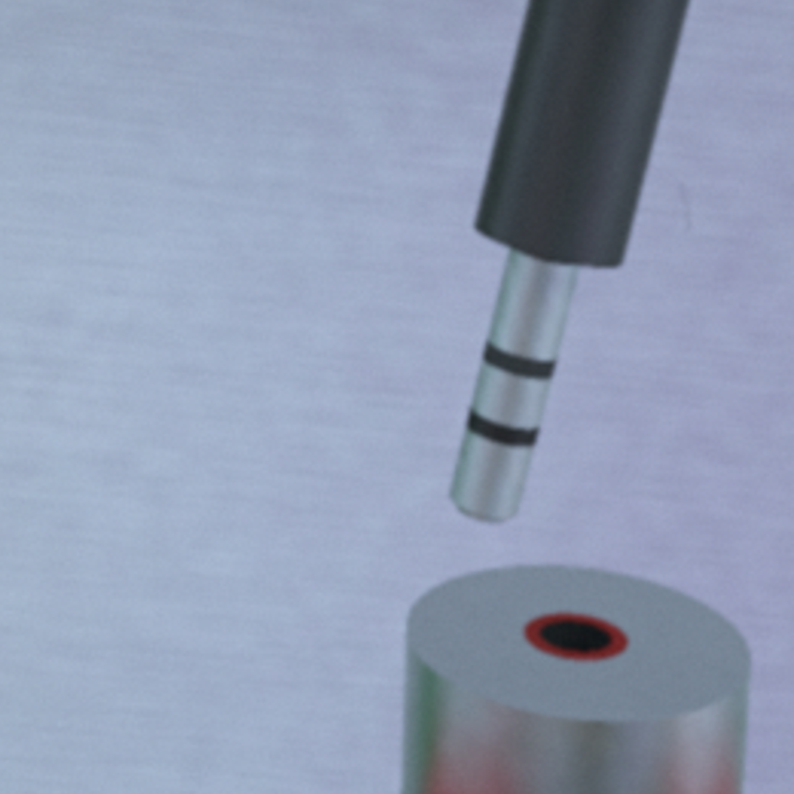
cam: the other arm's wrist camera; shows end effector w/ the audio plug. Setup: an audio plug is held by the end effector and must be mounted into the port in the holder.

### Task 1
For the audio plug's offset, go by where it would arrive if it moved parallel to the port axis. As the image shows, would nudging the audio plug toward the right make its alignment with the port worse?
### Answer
No

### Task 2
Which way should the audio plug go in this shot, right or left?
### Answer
It should go right.

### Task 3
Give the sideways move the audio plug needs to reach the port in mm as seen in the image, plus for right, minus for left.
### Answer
+5.0 mm

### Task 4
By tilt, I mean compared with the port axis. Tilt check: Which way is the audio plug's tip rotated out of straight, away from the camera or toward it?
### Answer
The tip is rotated 4° toward the camera.

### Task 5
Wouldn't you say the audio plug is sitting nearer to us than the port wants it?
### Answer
Yes

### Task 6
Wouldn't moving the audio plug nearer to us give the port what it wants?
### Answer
No

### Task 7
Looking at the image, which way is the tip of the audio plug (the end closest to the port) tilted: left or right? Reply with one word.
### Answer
left

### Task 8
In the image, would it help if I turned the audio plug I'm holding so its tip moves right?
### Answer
Yes

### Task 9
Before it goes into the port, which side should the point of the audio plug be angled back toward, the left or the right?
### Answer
It should be angled back toward the right.
